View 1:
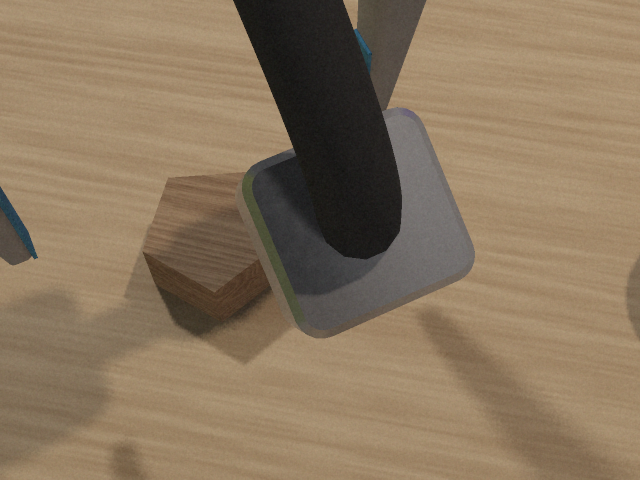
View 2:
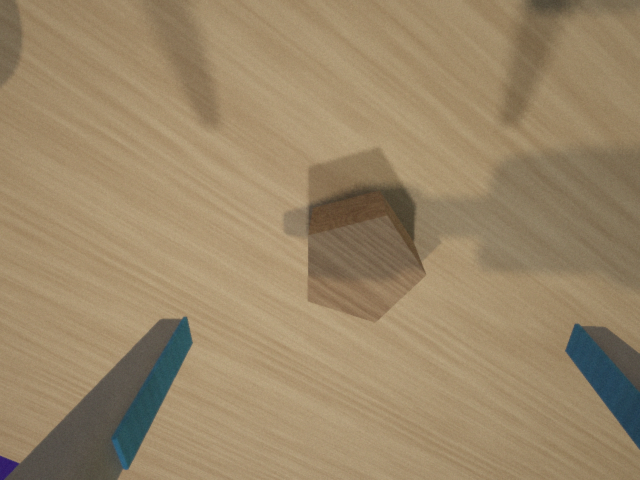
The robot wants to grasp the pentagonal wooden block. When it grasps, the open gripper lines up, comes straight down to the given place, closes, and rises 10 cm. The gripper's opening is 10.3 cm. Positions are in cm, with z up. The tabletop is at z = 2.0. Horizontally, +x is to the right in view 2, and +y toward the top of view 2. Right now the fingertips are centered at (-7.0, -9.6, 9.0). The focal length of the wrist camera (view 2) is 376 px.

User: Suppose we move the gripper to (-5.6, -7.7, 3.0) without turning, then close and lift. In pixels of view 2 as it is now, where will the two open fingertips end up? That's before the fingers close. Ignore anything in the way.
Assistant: (272, 196) and (538, 196)

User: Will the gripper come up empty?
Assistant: Yes
